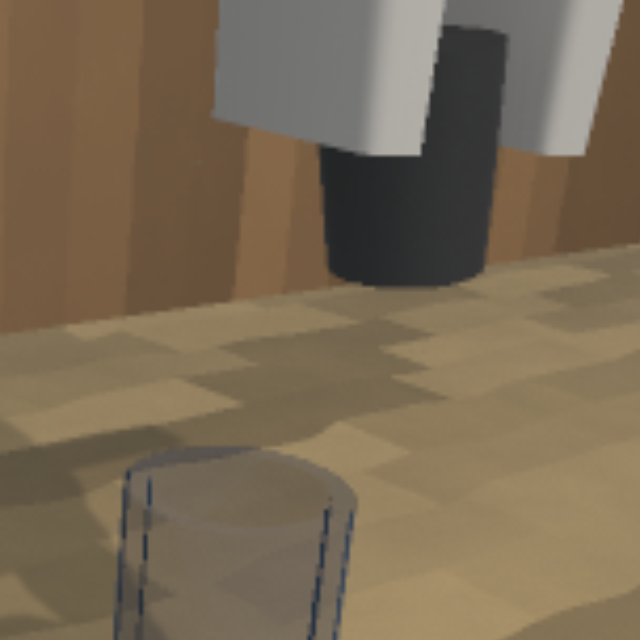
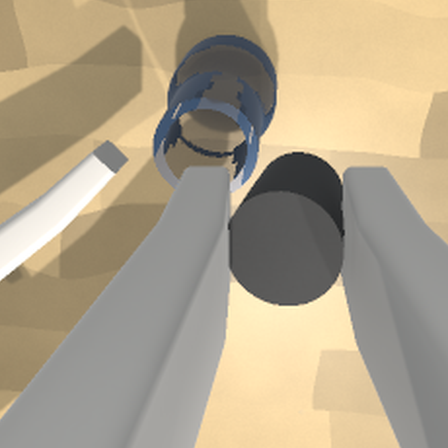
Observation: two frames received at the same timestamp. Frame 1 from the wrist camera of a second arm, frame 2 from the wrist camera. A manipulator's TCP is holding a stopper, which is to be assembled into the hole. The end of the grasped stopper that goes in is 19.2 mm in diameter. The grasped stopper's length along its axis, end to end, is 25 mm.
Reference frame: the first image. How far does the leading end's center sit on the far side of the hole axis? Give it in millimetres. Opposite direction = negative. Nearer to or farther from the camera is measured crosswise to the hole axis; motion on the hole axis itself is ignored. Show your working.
The first image: leading end at x=405, y=264, hole at x=240, y=487
The second image: leading end at x=300, y=193, hole at x=205, y=149
Let g be the gap along the axis, d the offset away from the first image's camera, and s the offset to the right in the first image
s ≈ 15.1 mm
In the first image it looks 26.9 mm out along the axis: 0.92 g + 0.38 d - 0.02 s = 26.9
In the second image it looks 2.6 mm out along the axis: 0.36 g - 0.8 d + 0.47 s = 2.6
Solving: g = 23.0 mm, d = 16.0 mm
Answer: +16.0
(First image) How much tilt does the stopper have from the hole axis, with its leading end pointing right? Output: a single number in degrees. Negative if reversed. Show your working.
Leading end at x=405, y=264
10 mm back along its center line: x=407, y=176
If it were straight, that would be at x=417, y=175
The difference has a component of 10.8 px left
At about 9.15 px/mm, that's 10.8 / 9.15 = 1.2 mm
Its back end leans asin(1.2 / 10) = 7° that way, so its leading end points right
Answer: +7
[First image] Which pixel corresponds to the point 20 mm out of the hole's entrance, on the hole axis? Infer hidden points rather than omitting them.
x=257, y=309
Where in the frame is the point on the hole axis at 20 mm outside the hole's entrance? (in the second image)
x=194, y=183
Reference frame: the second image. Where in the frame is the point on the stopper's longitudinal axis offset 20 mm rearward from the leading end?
x=286, y=237
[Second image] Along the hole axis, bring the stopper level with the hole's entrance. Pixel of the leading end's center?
x=298, y=153
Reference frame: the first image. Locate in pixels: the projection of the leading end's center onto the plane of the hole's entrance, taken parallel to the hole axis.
x=379, y=452
